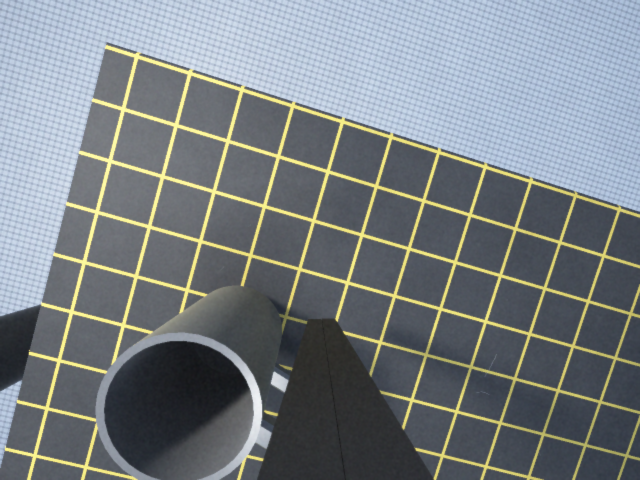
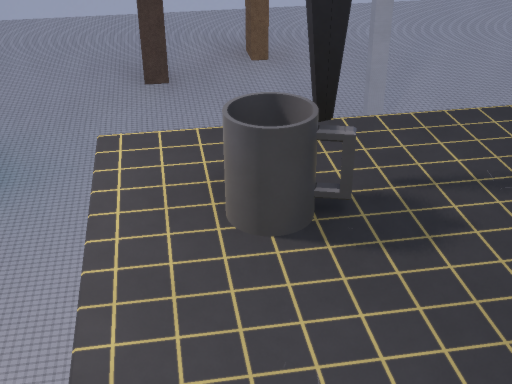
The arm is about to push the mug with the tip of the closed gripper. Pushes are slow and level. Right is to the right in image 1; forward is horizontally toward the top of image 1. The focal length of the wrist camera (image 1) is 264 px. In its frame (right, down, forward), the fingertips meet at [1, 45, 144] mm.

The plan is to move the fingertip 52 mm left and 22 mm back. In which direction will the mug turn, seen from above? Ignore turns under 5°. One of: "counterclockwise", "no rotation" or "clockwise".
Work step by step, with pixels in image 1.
The push goes from [321, 323] to [224, 364].
In image 1, it goes mostly left.
The center of mass is at [227, 361]. Projected to the push's height, it's at [217, 378].
The push's line passes above the center of mass.
Pushing left, above the center of mass, turns it counterclockwise.
Answer: counterclockwise

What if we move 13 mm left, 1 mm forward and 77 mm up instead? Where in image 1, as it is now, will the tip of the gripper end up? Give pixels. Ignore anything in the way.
[284, 433]

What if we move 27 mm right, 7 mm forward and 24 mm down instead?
[362, 297]

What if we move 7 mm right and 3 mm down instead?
[332, 320]

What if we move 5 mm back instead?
[321, 332]
